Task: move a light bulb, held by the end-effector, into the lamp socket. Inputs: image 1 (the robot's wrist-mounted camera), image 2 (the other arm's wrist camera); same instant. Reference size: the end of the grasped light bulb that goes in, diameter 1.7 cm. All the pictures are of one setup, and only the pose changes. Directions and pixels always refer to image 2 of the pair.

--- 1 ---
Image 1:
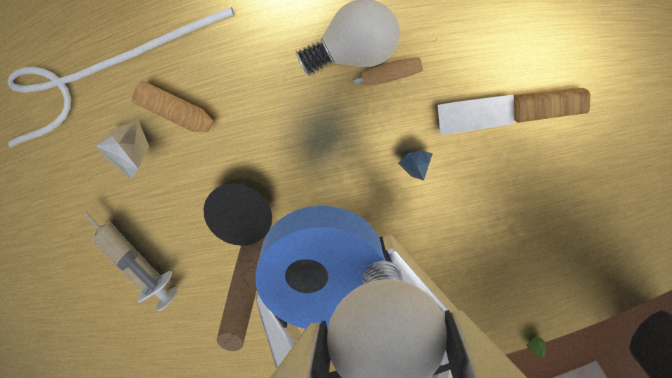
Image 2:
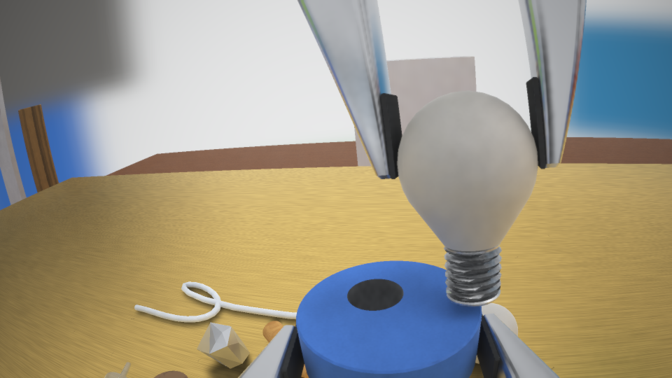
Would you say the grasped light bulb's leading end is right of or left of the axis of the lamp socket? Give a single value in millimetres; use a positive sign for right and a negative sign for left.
30.7
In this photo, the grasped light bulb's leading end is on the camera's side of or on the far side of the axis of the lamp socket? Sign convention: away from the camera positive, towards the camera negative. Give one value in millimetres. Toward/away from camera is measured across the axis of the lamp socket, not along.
-7.1

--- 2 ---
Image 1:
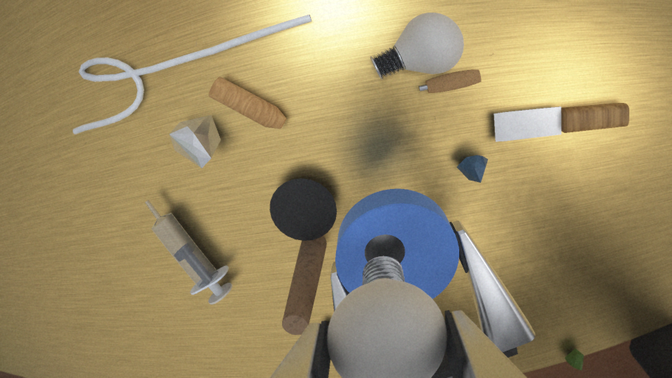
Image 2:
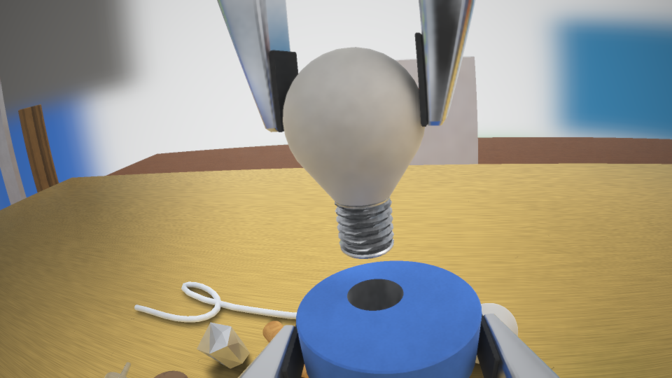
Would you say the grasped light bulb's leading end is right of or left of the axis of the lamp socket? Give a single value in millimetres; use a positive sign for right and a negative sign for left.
-1.4
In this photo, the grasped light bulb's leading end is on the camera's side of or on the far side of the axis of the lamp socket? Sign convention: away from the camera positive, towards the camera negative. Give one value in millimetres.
1.1

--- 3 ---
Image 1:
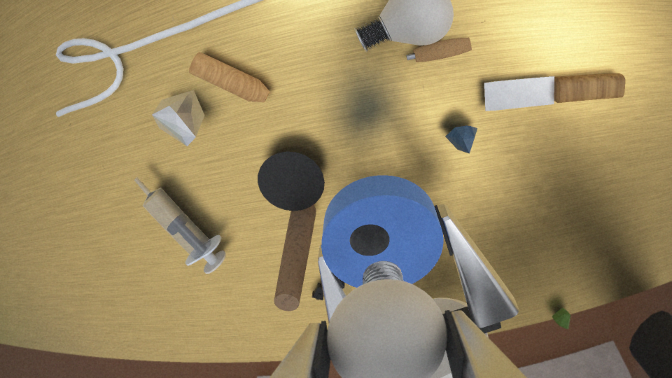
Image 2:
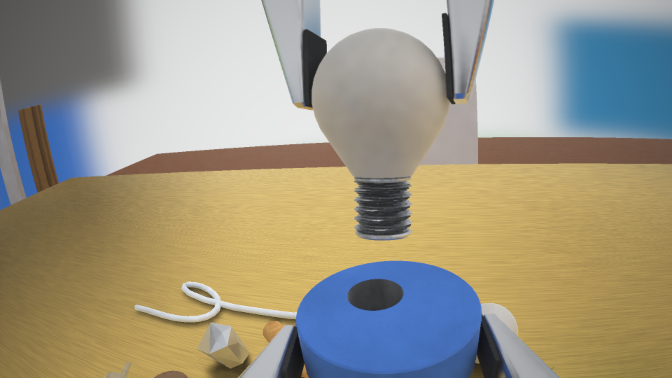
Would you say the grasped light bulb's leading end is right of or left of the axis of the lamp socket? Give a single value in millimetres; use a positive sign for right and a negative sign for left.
3.6
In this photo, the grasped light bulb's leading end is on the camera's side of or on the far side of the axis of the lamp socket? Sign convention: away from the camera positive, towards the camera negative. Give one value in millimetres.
-3.3

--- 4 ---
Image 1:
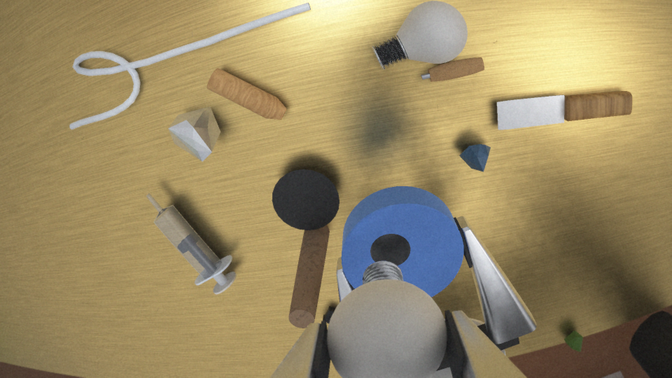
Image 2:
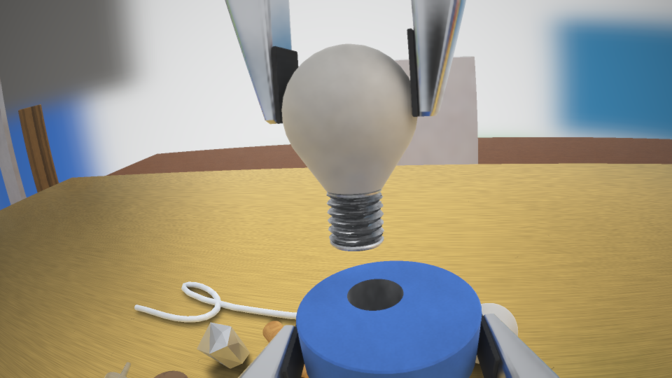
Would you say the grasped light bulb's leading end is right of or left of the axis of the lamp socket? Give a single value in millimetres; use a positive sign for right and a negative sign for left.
-4.4
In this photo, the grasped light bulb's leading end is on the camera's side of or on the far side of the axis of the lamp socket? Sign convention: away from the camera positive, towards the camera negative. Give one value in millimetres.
1.3

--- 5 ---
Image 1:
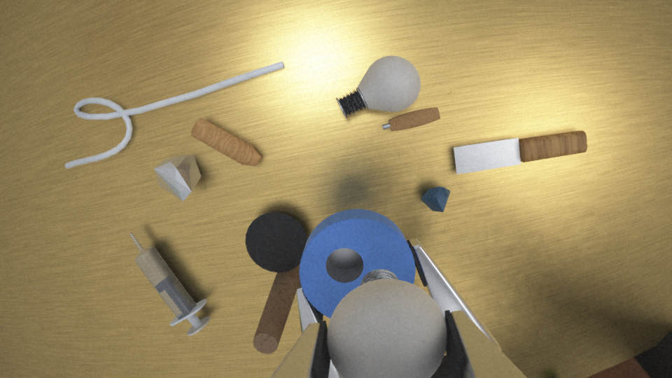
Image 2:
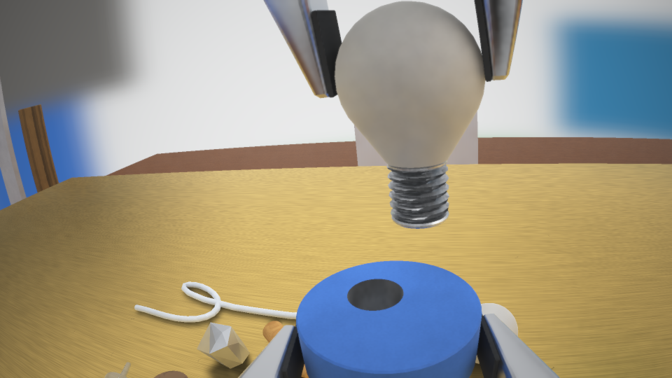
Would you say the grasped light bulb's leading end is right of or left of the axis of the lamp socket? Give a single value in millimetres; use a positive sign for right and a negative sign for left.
14.6
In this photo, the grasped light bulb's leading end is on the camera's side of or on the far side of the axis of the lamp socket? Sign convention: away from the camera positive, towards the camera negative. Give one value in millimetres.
-3.3

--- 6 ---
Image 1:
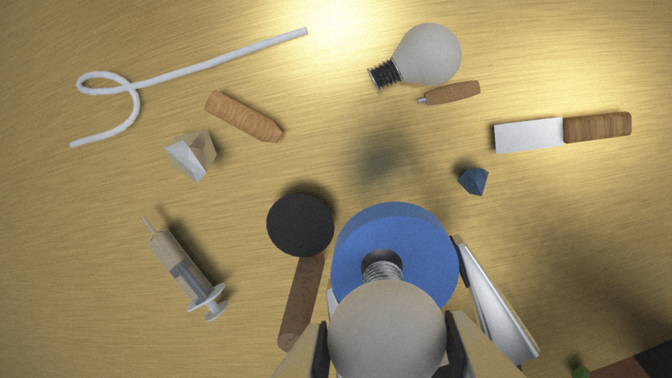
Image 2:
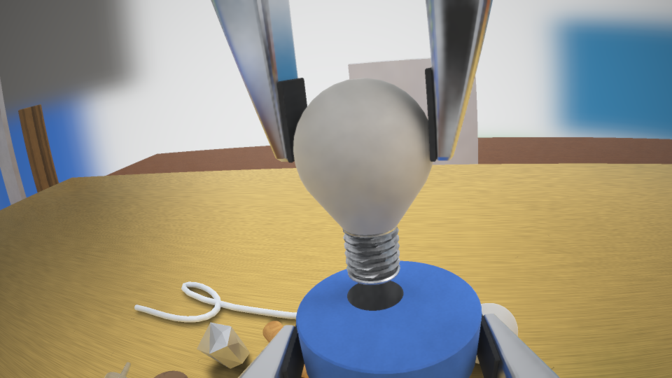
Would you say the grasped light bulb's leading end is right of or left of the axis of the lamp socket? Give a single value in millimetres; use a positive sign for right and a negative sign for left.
0.0
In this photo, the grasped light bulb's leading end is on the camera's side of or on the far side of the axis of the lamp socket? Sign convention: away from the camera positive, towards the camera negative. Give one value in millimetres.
0.0
